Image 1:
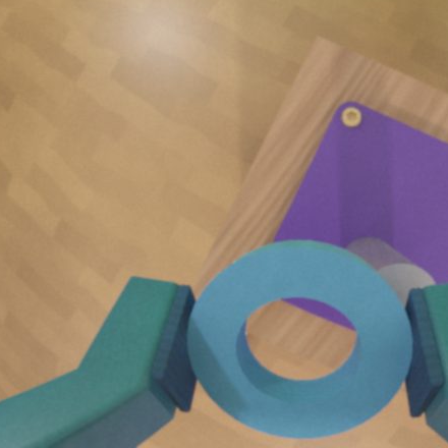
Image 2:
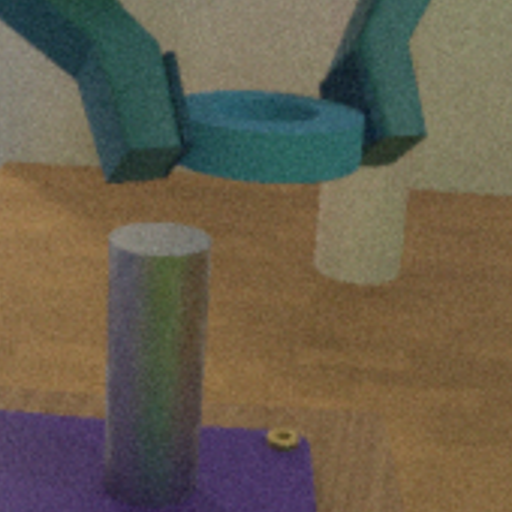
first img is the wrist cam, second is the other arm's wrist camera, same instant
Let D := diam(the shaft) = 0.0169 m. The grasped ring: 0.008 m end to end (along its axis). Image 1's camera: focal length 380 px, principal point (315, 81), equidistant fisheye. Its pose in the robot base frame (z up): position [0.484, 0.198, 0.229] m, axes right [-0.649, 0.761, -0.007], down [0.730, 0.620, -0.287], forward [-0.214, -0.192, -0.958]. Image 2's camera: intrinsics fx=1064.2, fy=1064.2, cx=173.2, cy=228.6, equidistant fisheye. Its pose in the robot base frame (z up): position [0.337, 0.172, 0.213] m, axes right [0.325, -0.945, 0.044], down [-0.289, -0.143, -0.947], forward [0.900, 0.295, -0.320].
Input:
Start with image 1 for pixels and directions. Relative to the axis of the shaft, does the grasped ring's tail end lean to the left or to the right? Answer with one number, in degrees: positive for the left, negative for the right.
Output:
0
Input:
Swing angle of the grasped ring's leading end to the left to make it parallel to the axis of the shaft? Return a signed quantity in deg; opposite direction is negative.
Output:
0
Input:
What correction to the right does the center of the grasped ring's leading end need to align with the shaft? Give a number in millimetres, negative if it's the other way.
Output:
18
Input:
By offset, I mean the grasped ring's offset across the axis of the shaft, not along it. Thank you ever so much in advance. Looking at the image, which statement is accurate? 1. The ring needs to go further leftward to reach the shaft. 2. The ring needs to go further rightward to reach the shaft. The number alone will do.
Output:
2
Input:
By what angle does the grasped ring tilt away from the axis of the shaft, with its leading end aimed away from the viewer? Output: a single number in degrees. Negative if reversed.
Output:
0
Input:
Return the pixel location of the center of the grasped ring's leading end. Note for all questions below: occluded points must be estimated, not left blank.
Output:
(300, 334)
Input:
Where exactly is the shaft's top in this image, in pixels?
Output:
(397, 304)
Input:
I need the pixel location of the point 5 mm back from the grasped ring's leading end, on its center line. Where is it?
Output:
(299, 345)
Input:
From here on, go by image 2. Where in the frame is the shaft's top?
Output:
(160, 238)
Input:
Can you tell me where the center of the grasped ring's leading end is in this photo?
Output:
(263, 157)
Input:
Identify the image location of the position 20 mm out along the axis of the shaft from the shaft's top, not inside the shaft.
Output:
(165, 118)
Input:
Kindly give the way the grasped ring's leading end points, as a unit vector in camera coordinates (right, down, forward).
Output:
[-0.04, 0.95, 0.32]
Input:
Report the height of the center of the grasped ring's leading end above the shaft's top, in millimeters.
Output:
12 mm
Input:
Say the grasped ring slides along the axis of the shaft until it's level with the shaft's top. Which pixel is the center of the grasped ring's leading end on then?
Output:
(258, 227)
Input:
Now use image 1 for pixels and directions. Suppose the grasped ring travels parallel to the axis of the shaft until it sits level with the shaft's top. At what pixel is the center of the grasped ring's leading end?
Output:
(303, 311)
